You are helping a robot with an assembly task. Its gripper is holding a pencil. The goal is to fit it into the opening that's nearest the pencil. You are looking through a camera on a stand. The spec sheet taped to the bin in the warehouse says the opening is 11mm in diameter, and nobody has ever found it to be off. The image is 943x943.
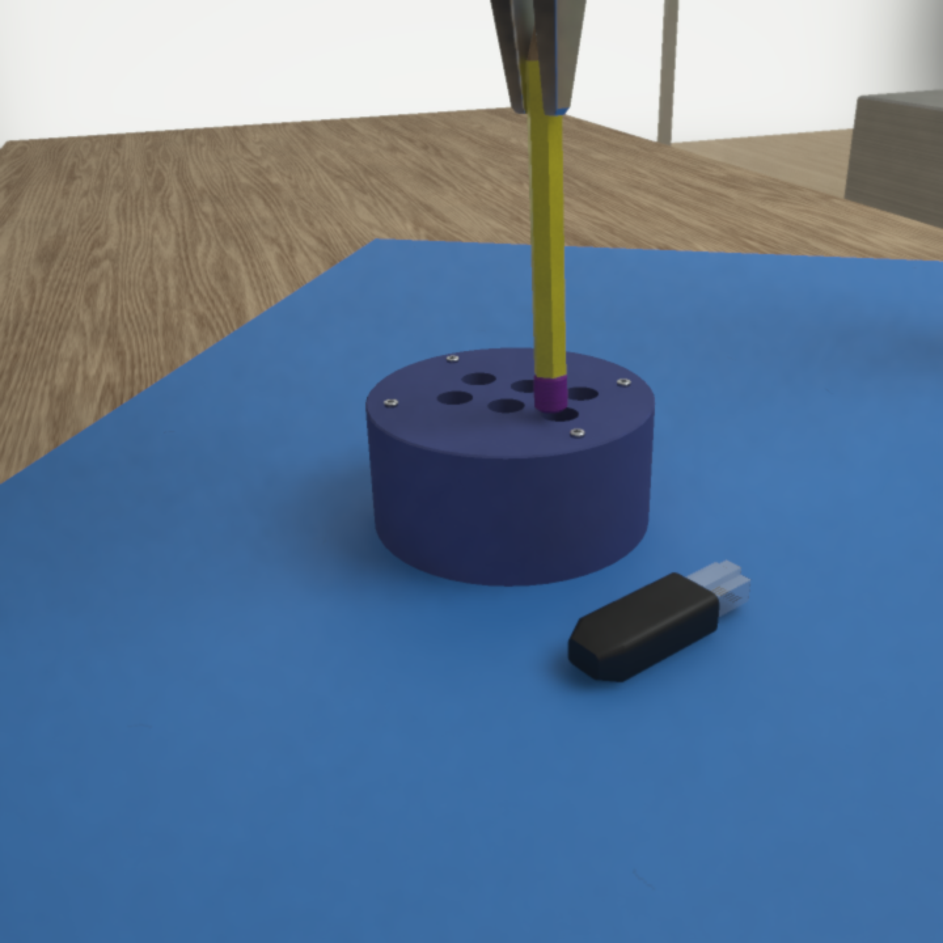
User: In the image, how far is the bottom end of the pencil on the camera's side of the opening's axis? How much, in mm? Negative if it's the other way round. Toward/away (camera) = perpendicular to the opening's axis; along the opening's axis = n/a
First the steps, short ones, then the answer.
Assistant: Bottom at (551, 408), opening at (559, 414)
Gap along the axis ≈ 2.5 mm
Pushed straight in, it lands at (550, 416)
Its miss has a component of 2.9 px towards the camera
Scale that way ≈ 1.38 px/mm
Offset = 2.9 / 1.38 = 2.1 mm
=> 2.1
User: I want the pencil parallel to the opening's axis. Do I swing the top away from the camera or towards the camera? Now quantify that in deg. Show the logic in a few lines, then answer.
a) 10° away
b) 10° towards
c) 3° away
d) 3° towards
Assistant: If it were straight, the pencil would be seen about 67° from end-on
It's seen about 70° from end-on
Its top leans 70 - 67 = 3° away from the camera, so its bottom points towards the camera
=> d
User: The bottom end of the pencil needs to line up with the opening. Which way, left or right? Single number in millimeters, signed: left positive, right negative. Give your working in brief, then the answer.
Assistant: Bottom at (551, 408), opening at (559, 414)
Gap along the axis ≈ 2.5 mm
Pushed straight in, it lands at (550, 416)
Its miss has a component of 8.9 px left
Scale that way ≈ 3.53 px/mm
Offset = 8.9 / 3.53 = 2.5 mm
=> -2.5
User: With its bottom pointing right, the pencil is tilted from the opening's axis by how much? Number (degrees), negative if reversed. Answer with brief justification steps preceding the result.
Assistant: Bottom at (551, 408)
50 mm back along its center line: (547, 230)
If it were straight, that would be at (552, 231)
The difference has a component of 5.0 px left
At about 3.83 px/mm, that's 5.0 / 3.83 = 1.3 mm
Its top leans asin(1.3 / 50) = 1° that way, so its bottom points right
=> 1
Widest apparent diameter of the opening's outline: 38 px
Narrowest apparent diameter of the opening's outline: 15 px
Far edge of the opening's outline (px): (559, 406)
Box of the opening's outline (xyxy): [540, 406, 579, 421]
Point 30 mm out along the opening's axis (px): (560, 312)
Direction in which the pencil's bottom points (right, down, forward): [0.05, 0.91, 0.40]
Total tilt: 3°
